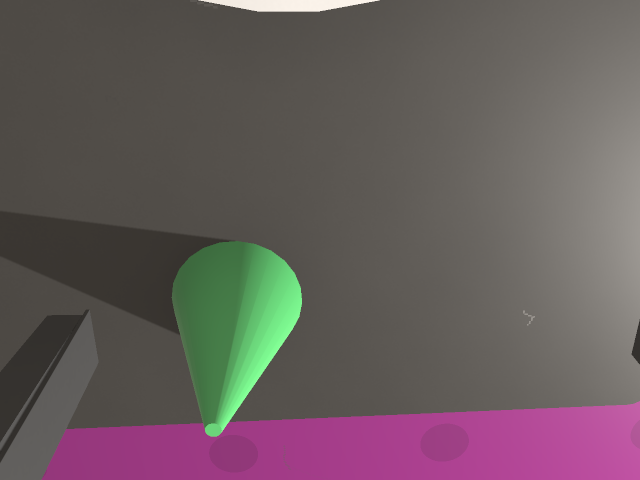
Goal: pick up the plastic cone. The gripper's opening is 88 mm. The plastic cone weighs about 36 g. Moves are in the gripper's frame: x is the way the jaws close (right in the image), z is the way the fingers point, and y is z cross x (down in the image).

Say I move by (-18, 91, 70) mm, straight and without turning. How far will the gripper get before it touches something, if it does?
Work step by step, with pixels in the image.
Path of the gripper's tip: (368, 332) to (284, 457)
Height above the table: 109 mm to 39 mm
Nothing is in the way.
Answer: All the way

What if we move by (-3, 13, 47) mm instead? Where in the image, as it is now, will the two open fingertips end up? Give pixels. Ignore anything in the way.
(147, 273) and (519, 269)

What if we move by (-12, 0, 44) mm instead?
(96, 228) and (491, 223)

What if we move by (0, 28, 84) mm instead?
(191, 260) and (485, 256)

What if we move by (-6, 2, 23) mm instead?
(100, 279) and (549, 273)
